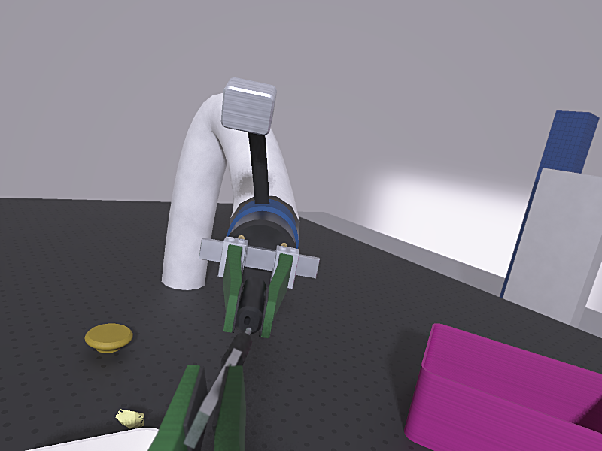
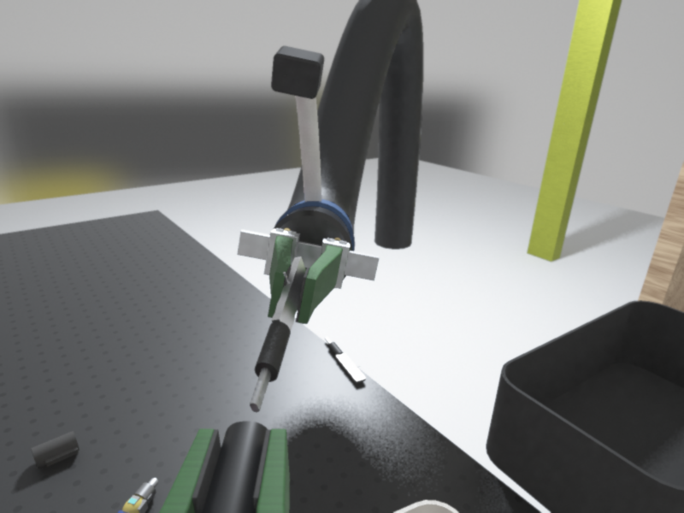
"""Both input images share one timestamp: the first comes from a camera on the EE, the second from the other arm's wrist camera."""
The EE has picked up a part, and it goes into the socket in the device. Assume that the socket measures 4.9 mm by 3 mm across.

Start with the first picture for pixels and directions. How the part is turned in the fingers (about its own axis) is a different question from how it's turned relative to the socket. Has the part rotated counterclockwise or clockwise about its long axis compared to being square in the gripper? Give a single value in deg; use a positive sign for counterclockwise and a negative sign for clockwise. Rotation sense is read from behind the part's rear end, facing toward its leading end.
-25.4
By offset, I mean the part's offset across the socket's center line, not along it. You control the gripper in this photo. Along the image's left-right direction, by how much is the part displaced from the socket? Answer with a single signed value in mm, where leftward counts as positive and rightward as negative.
-1.5 mm
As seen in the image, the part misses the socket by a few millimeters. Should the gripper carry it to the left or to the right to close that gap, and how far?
To the left, 1.5 mm
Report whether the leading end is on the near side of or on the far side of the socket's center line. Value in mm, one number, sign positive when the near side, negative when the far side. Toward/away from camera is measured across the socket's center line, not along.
-0.1
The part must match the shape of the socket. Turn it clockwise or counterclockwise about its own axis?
counterclockwise
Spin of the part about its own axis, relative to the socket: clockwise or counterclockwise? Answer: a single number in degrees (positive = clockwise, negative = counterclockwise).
+14.7
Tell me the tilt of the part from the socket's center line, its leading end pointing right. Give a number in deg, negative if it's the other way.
+6.3
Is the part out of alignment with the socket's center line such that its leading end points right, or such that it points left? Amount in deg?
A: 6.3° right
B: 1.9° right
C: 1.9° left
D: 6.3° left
A
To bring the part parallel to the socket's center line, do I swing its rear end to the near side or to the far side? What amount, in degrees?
far side, 7.8°
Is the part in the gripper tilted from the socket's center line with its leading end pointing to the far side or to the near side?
far side
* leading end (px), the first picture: [247, 332]
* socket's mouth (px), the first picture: [246, 320]
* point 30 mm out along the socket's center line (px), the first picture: [241, 350]
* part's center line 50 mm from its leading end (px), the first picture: [224, 376]
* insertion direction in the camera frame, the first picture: [-0.04, -0.22, 0.98]
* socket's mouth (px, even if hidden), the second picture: [252, 435]
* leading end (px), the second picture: [254, 407]
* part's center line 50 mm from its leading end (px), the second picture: [286, 310]
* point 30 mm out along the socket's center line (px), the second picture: [267, 371]
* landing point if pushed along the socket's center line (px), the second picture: [248, 436]
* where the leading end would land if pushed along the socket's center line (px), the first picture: [249, 321]
